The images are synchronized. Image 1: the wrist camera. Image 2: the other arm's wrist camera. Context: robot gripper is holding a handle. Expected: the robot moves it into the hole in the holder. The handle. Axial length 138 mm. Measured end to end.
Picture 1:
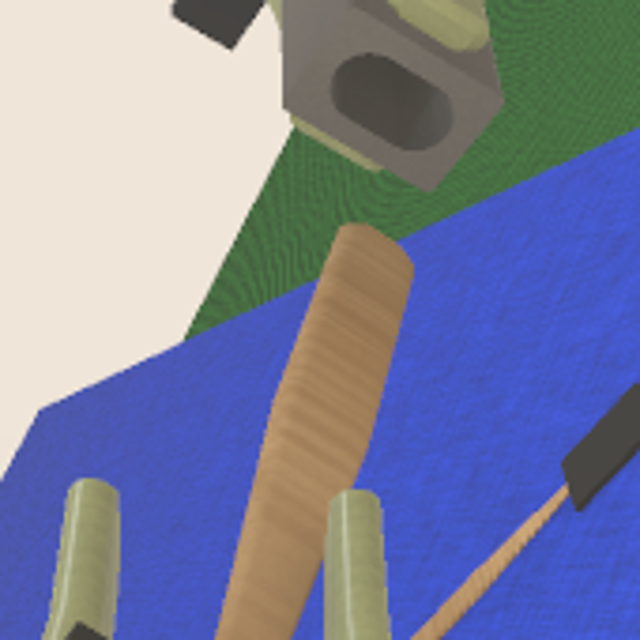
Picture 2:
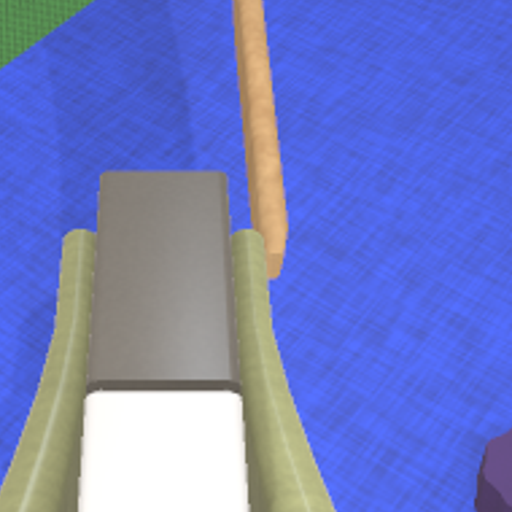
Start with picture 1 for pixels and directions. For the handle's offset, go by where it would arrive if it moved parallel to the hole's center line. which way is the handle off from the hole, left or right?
left
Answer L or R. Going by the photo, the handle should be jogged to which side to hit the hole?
R
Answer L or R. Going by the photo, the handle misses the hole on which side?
L
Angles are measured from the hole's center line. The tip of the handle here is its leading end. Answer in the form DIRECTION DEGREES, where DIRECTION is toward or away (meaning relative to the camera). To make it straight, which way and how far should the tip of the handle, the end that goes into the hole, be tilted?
toward 10.3
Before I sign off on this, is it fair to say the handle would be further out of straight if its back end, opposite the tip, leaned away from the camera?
No
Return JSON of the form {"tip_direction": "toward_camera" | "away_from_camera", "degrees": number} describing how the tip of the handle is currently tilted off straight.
{"tip_direction": "away_from_camera", "degrees": 10.3}
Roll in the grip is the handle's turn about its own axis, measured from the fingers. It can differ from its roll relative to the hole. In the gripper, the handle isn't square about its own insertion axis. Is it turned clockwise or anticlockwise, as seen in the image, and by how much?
clockwise, 29.1°
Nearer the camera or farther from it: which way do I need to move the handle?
Nearer the camera.
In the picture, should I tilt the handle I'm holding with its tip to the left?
Yes
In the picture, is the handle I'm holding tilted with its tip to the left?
No
